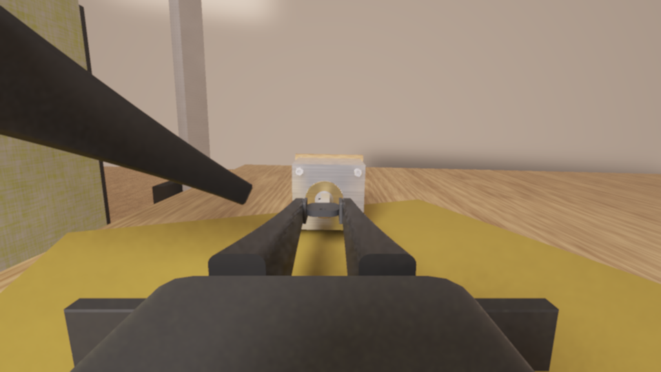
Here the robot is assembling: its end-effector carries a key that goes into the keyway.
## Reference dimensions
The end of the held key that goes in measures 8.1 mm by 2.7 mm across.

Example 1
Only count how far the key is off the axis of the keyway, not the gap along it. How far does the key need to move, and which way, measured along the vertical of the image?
4.6 mm toward the bottom
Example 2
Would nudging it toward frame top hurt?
Yes
